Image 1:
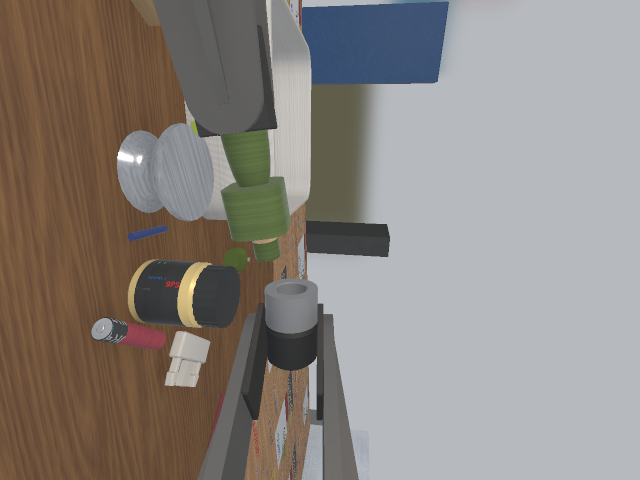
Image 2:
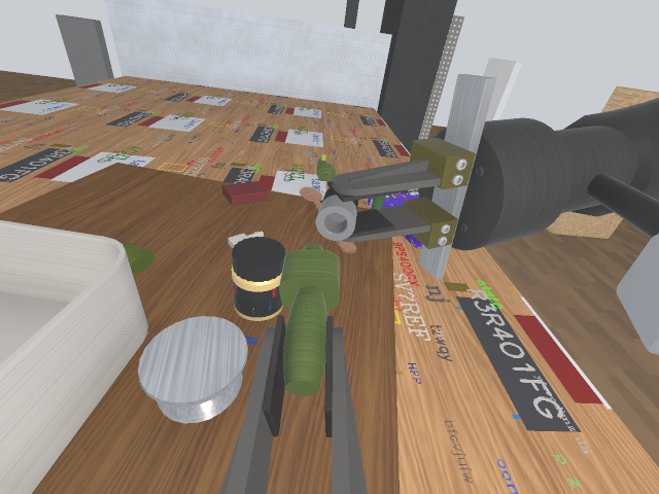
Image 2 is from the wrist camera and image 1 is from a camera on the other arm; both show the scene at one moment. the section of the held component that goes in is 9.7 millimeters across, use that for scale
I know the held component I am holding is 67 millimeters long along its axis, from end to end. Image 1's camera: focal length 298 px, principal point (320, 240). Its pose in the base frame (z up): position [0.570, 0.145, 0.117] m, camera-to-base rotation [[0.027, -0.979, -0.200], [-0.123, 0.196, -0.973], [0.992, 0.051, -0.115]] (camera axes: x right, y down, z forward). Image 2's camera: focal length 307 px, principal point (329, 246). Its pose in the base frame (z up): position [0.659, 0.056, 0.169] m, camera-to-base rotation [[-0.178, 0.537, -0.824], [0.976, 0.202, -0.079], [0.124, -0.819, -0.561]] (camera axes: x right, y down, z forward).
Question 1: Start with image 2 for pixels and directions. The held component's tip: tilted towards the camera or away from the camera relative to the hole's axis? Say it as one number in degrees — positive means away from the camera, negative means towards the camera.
-5
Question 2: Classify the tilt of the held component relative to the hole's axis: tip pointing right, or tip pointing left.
Left
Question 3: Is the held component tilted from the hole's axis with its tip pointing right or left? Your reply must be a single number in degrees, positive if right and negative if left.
-9
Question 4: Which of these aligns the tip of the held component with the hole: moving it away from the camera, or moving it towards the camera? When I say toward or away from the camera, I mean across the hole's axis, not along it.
Towards
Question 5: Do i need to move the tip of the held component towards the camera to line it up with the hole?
Yes
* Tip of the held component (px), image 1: (268, 256)
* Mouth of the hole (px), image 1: (291, 288)
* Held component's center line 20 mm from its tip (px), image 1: (258, 206)
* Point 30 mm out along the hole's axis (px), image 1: (290, 205)
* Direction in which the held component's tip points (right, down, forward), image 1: [0.11, 0.93, 0.36]
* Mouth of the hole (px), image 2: (335, 224)
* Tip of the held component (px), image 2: (313, 249)
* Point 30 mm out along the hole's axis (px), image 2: (326, 260)
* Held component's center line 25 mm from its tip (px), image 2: (310, 288)
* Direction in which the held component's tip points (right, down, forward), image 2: [0.01, -0.66, 0.75]
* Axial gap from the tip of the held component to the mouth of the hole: 9 mm
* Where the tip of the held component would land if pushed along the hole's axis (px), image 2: (316, 239)
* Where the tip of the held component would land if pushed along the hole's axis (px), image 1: (269, 278)
